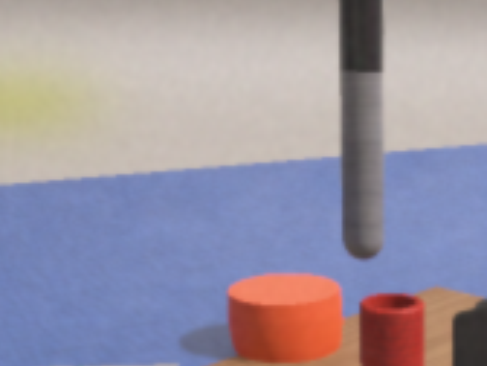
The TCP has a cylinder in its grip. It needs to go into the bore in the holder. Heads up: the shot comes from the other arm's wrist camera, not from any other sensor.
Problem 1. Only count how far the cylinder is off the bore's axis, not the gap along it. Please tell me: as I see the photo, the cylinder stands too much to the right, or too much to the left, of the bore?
Too much to the left
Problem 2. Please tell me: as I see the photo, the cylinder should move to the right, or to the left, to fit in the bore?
To the right
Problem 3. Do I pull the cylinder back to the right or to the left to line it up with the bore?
right
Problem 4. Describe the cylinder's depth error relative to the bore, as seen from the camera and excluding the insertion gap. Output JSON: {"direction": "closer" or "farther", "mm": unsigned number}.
{"direction": "closer", "mm": 3.2}
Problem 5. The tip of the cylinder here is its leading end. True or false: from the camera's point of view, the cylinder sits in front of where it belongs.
True
